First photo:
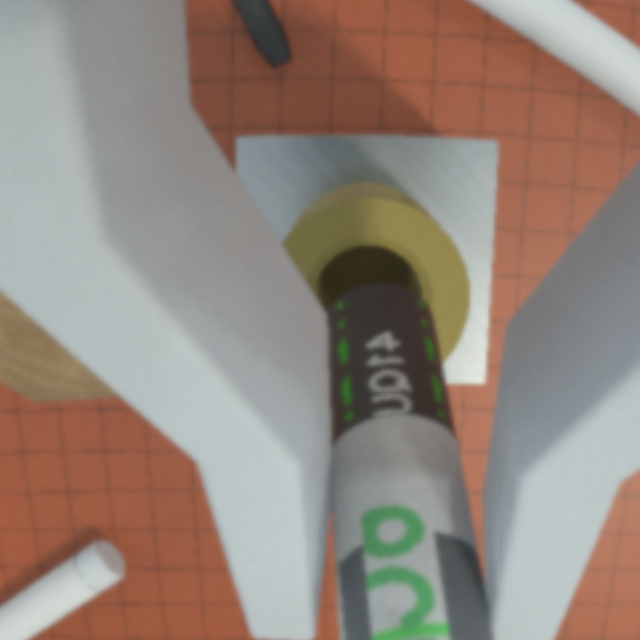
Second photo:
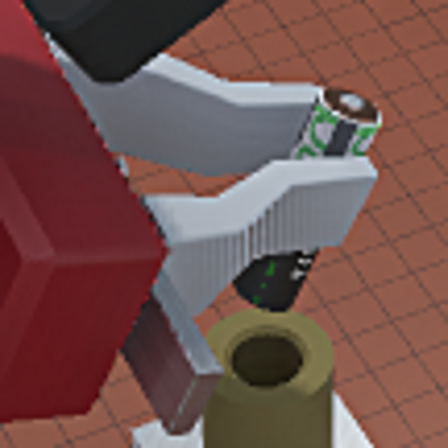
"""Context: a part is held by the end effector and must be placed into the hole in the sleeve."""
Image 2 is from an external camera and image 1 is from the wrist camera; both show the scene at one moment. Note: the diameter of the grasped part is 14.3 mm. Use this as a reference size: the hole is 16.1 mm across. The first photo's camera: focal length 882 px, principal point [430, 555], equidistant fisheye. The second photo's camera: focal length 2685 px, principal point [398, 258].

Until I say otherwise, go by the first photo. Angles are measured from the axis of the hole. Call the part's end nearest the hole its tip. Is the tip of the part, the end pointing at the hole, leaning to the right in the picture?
No
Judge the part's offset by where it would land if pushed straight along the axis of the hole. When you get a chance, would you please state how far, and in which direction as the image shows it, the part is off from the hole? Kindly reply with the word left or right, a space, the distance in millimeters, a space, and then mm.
right 0.9 mm
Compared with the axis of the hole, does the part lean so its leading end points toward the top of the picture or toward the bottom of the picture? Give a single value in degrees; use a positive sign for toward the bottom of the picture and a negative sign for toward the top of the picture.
-27.5
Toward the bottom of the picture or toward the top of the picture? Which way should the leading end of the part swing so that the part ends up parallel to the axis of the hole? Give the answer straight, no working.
Down
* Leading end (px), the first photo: [377, 326]
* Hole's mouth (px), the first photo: [368, 299]
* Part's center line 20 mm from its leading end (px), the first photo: [392, 443]
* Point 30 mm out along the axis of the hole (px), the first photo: [372, 348]
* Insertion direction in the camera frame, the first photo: [-0.08, -0.46, 0.88]
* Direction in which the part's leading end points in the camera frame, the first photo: [-0.12, -0.82, 0.56]
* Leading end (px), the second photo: [262, 293]
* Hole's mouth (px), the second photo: [266, 356]
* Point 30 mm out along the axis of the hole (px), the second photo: [264, 264]
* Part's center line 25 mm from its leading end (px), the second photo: [305, 201]
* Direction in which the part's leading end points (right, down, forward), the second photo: [-0.39, 0.80, 0.45]
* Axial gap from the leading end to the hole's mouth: 20.1 mm
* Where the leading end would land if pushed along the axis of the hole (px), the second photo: [263, 354]
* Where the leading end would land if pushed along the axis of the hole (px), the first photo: [374, 297]
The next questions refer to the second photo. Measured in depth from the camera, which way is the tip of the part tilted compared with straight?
Toward the camera
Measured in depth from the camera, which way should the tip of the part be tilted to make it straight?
Away from the camera
